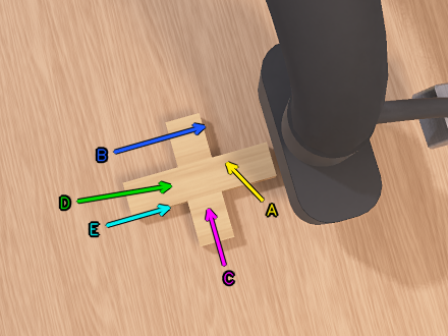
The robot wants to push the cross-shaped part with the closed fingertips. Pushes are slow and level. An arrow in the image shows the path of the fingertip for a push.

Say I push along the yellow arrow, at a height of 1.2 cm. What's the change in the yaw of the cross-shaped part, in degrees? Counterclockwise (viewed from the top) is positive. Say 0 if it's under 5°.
22
